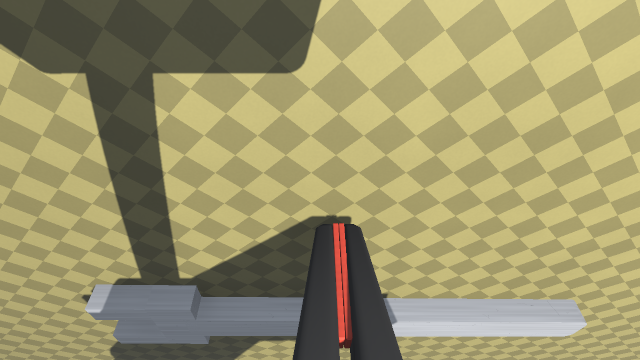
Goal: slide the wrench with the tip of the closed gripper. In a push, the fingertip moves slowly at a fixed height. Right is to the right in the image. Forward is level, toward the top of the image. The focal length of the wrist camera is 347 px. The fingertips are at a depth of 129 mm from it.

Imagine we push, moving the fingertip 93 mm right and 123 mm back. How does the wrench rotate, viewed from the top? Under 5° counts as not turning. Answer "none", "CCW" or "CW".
CW

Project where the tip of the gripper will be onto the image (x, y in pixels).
[478, 341]

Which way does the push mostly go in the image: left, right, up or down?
right

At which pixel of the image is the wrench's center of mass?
[326, 317]

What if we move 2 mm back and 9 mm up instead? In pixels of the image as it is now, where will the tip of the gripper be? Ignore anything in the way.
[338, 253]

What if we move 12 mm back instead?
[336, 246]
